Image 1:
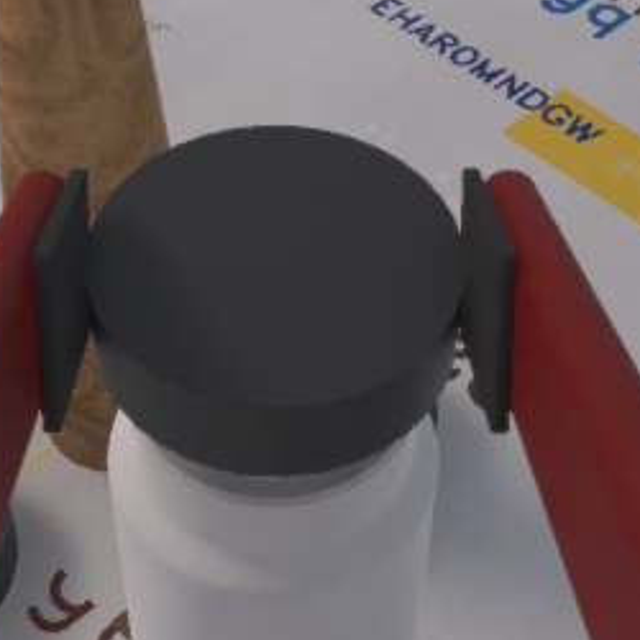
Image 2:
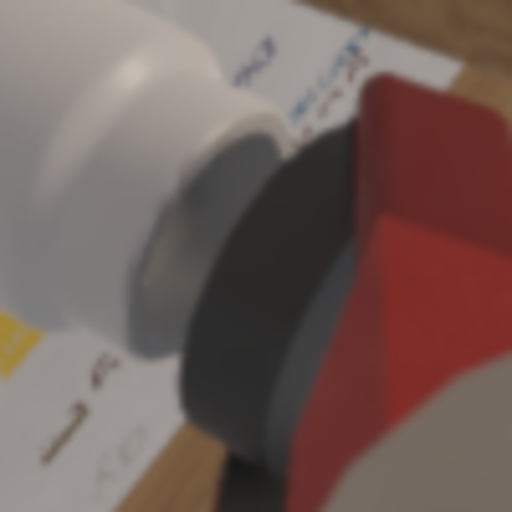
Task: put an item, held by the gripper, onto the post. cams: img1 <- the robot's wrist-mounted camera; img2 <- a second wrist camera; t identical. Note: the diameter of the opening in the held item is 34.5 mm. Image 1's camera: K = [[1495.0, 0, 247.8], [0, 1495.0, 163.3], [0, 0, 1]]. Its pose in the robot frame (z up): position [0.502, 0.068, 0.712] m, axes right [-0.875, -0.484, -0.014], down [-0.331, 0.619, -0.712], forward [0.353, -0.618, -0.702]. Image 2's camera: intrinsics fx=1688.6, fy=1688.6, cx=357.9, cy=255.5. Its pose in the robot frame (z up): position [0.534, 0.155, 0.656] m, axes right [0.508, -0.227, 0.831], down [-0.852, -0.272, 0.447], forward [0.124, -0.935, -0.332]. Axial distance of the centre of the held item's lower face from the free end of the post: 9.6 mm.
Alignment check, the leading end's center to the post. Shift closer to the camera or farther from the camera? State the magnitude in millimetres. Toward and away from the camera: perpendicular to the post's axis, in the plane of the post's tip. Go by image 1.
farther, 1 mm
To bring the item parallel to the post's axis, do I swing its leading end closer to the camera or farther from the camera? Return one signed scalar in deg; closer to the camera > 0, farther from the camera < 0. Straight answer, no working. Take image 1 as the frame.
-1
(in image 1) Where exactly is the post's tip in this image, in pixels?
(272, 376)
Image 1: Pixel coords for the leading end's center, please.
(274, 326)
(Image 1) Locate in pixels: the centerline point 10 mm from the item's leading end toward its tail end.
(274, 263)
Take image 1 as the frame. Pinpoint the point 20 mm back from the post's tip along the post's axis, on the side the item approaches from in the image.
(272, 258)
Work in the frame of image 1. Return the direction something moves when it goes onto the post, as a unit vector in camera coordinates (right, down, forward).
[0.01, 0.71, 0.70]
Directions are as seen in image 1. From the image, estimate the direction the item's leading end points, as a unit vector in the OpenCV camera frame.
[0.01, 0.72, 0.69]
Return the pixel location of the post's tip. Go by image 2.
(215, 238)
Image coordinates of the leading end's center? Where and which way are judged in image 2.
(280, 278)
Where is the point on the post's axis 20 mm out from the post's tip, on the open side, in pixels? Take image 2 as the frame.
(359, 317)
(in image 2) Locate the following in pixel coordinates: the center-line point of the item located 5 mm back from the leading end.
(316, 298)
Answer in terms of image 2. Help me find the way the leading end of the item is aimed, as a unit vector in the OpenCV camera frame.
[-0.84, -0.45, 0.32]
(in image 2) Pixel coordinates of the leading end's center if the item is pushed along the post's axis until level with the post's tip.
(212, 240)
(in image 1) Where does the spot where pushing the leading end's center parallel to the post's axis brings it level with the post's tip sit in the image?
(274, 380)
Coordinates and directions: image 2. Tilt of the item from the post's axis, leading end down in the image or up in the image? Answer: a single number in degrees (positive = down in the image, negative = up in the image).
0
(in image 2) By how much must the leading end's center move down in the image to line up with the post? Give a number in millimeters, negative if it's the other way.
0
